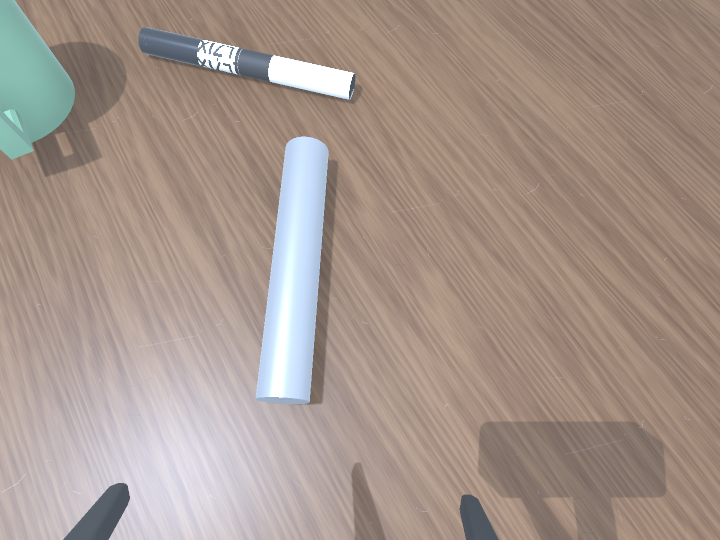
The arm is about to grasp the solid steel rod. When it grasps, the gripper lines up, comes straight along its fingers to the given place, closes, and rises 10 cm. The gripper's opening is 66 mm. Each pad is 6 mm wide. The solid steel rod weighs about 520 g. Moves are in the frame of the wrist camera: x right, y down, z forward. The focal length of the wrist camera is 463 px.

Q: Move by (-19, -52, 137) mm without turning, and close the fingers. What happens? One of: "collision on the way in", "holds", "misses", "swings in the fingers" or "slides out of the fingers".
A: slides out of the fingers

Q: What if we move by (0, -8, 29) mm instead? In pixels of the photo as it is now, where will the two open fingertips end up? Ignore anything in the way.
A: (183, 409) and (436, 417)

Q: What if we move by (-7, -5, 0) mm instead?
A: (91, 469) and (423, 480)

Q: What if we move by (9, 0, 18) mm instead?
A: (203, 455) and (480, 464)

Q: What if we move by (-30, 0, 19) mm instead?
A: (42, 452) and (318, 462)

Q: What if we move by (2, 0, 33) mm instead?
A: (195, 433) and (440, 442)

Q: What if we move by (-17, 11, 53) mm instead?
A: (160, 444) and (370, 451)
